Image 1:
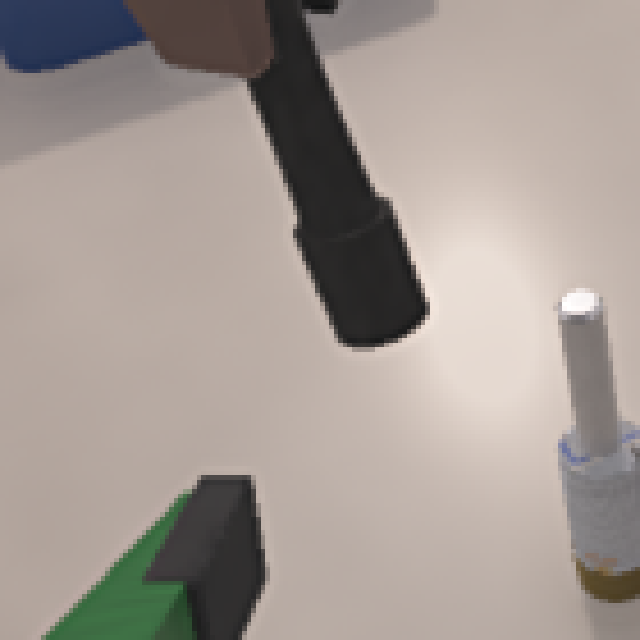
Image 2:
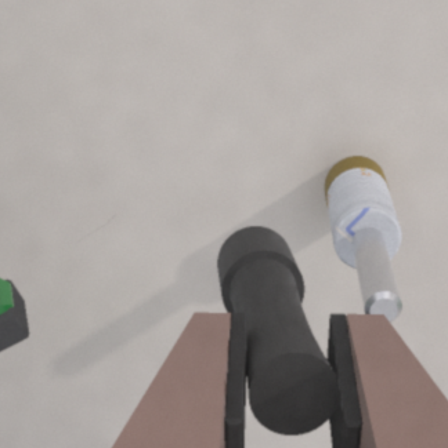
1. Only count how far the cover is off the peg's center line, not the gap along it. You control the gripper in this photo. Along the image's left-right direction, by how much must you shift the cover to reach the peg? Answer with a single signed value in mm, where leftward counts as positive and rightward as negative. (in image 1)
-27.2 mm
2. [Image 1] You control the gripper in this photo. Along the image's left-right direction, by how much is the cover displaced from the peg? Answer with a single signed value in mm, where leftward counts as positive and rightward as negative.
+27.2 mm
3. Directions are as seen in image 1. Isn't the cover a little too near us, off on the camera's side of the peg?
Yes
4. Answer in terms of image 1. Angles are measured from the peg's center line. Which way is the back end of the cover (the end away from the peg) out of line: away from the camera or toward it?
Away from the camera
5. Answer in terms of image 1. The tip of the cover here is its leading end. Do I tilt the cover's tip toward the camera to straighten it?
No.
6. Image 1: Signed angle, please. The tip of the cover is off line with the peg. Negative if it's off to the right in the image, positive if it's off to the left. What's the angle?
-6°
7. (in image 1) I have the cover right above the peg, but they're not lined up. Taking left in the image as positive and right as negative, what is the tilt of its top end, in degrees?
6°
